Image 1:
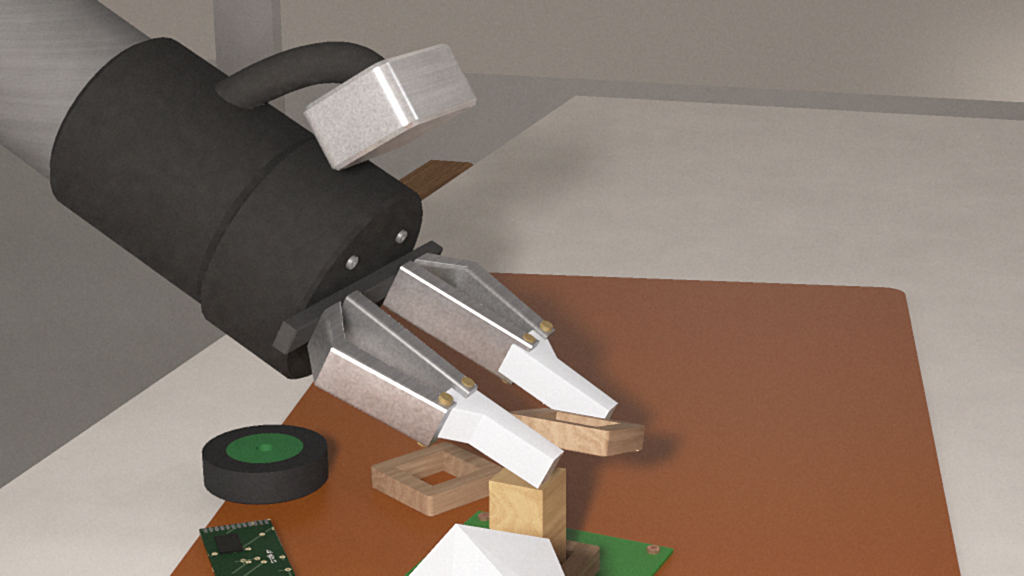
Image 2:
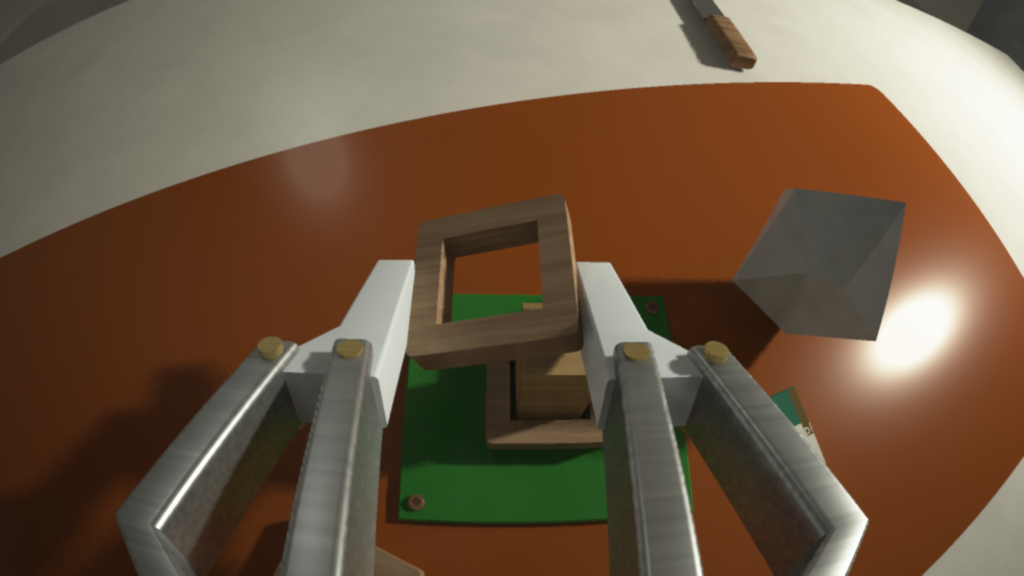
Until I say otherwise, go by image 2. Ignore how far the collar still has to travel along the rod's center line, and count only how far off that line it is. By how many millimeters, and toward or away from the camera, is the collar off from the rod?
6.6 mm away from the camera.
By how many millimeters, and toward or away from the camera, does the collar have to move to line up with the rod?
6.6 mm toward the camera.
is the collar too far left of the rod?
yes
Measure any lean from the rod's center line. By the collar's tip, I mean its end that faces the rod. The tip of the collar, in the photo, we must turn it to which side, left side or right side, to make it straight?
left
